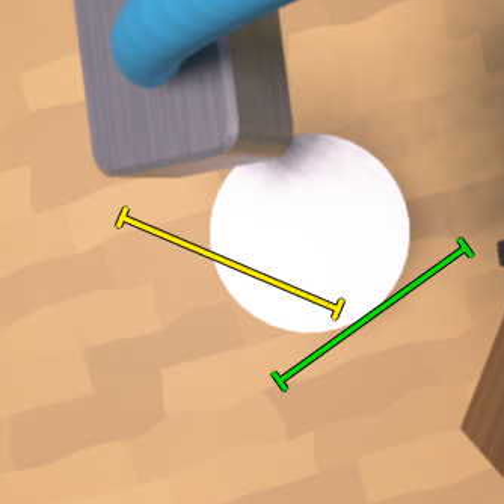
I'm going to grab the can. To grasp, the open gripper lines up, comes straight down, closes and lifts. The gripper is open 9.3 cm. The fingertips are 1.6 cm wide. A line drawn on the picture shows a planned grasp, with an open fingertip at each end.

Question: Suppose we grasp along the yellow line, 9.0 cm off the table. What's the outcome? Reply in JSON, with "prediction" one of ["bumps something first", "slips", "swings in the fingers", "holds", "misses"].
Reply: {"prediction": "bumps something first"}
